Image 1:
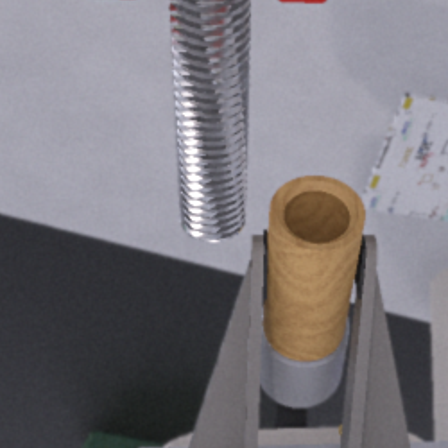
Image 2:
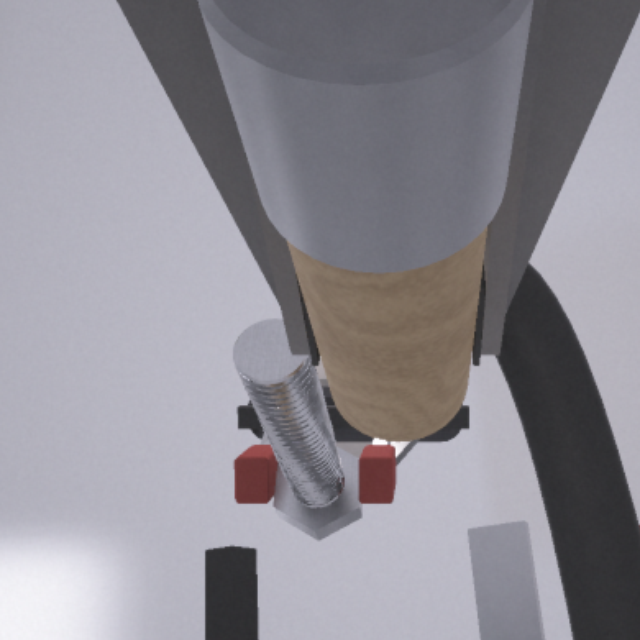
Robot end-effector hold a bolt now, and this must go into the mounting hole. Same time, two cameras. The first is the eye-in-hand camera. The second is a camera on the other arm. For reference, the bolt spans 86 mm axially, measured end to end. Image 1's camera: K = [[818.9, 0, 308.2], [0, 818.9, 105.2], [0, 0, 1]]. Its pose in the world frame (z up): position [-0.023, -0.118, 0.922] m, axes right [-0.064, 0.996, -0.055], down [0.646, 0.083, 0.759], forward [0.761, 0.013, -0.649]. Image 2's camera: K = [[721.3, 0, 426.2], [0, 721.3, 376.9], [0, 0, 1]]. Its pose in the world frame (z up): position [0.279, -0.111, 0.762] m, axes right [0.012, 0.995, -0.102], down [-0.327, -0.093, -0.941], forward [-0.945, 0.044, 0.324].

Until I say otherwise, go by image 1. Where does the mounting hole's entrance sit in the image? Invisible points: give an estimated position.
[317, 211]
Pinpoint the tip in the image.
[213, 219]
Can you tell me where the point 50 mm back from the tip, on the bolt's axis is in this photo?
[210, 47]
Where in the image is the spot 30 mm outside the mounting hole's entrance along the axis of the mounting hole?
[327, 129]
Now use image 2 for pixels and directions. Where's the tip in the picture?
[270, 349]
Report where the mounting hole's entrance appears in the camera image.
[399, 376]
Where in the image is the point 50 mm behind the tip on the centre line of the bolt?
[306, 449]
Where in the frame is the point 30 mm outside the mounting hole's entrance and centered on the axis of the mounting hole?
[403, 436]
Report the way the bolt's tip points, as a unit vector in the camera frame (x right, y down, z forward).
[0.00, -0.49, -0.87]
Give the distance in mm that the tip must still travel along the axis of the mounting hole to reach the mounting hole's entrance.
10.9 mm
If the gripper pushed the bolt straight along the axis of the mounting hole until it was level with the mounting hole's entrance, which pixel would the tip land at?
[259, 321]
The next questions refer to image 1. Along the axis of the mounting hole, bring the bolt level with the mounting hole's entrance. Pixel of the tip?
[213, 247]
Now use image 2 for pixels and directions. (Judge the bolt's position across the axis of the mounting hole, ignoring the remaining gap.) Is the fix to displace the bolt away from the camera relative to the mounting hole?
No
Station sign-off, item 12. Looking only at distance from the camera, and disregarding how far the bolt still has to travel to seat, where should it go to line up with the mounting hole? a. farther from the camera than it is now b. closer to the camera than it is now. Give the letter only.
b
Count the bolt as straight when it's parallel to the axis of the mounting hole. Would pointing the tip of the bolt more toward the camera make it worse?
No
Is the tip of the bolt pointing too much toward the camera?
No
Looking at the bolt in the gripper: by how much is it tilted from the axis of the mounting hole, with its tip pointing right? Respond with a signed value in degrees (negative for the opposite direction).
1
